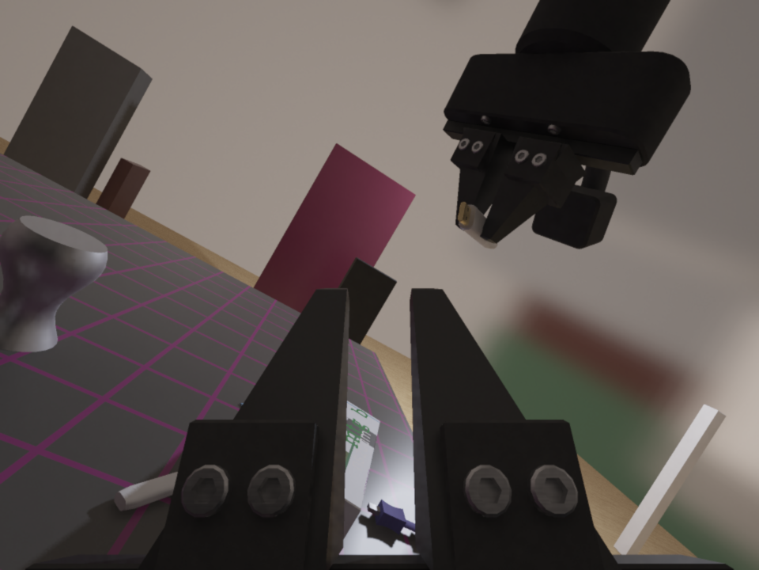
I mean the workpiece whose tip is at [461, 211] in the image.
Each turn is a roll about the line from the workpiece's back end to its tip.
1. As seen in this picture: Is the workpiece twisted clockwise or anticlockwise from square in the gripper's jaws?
Anticlockwise
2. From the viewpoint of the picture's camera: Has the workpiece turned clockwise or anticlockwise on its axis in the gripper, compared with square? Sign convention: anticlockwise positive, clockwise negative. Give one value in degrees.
20
